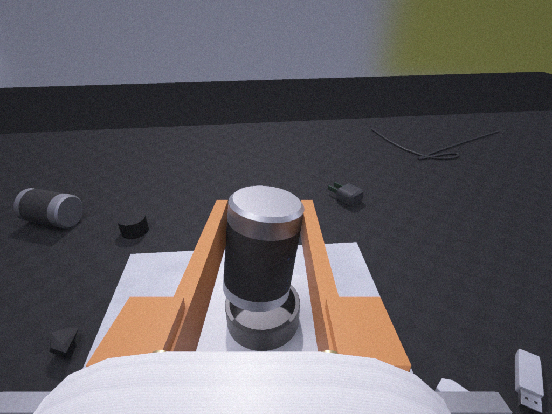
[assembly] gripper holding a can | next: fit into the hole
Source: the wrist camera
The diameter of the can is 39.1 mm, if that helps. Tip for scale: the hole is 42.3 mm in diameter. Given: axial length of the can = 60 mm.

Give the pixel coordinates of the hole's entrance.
(262, 301)
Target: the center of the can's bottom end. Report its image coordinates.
(256, 290)
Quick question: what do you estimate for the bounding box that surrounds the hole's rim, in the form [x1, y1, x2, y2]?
[229, 277, 295, 329]
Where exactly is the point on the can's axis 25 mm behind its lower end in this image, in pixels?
(260, 255)
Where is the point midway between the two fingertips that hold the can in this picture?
(264, 215)
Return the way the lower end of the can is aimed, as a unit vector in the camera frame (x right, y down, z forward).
[-0.12, 0.88, 0.45]
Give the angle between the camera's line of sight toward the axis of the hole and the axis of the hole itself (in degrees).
40
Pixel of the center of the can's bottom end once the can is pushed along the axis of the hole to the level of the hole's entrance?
(257, 309)
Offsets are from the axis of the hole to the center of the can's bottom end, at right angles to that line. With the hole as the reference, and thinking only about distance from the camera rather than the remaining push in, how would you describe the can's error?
Closer to the camera than the target
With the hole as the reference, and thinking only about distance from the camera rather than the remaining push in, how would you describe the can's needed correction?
Further from the camera
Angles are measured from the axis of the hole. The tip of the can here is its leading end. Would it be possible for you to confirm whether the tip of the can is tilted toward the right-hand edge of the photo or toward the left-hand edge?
It is tilted toward the left-hand edge.
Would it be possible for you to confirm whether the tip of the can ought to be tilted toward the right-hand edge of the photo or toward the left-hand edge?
It ought to be tilted toward the right-hand edge.
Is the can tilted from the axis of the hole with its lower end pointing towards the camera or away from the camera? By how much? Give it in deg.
6° towards
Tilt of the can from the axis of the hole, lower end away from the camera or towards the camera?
towards
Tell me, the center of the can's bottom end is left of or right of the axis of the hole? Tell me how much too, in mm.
3.7 mm left
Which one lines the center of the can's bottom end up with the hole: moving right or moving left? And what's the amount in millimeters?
3.7 mm right
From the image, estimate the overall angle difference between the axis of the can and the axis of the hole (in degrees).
10
